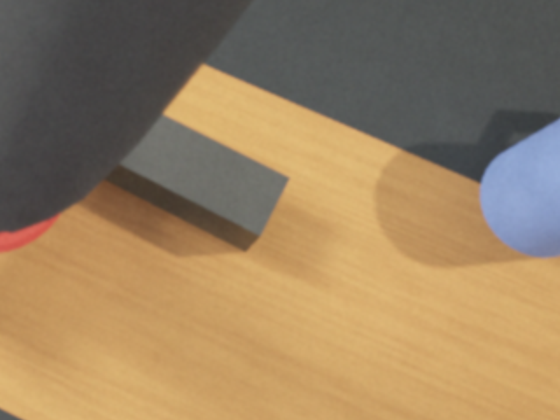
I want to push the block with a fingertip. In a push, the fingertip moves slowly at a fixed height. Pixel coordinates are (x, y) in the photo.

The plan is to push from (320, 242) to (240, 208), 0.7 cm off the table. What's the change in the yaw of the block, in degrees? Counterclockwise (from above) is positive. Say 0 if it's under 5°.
0

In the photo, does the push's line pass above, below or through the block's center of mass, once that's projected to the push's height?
Through it

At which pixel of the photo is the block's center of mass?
(182, 174)

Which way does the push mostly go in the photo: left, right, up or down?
left
